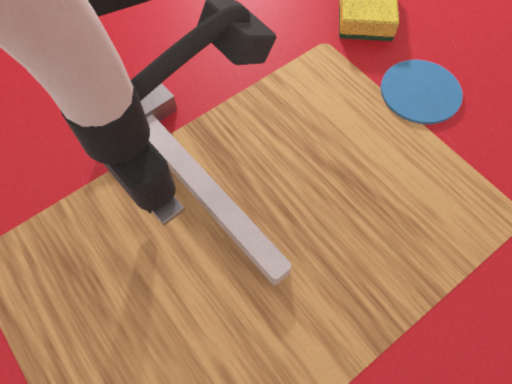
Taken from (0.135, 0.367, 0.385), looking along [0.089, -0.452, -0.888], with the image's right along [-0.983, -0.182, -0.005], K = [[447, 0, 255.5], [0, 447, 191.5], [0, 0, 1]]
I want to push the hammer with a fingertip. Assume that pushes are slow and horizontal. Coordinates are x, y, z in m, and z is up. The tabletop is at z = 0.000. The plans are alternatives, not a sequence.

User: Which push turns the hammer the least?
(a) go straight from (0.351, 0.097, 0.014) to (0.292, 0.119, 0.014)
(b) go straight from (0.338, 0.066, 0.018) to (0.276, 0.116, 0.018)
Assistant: (a)

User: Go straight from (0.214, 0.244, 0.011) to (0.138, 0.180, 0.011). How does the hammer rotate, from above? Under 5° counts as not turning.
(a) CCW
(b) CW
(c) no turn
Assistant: a

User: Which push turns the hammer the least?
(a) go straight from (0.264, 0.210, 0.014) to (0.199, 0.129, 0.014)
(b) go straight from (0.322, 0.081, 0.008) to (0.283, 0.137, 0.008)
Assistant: (b)

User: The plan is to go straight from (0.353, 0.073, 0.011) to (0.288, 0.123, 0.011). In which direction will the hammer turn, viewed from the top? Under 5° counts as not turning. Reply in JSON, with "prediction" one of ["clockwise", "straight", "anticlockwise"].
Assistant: {"prediction": "straight"}

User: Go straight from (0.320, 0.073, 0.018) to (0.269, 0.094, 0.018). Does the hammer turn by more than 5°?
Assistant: Yes.

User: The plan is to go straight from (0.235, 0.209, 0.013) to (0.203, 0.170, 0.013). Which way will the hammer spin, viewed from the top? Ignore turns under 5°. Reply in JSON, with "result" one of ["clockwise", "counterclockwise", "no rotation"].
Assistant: {"result": "counterclockwise"}

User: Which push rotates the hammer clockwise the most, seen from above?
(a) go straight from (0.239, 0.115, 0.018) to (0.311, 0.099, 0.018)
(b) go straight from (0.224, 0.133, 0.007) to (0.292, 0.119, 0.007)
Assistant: (b)

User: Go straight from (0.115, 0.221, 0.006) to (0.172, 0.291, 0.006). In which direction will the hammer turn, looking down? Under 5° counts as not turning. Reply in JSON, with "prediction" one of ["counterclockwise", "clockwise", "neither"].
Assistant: {"prediction": "clockwise"}

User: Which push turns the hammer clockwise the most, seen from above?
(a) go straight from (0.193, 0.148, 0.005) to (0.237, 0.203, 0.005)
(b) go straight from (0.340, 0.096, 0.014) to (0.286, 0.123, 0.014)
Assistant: (a)

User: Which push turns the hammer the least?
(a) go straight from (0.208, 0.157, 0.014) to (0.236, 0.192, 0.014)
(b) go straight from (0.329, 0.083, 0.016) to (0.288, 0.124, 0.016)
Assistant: (b)
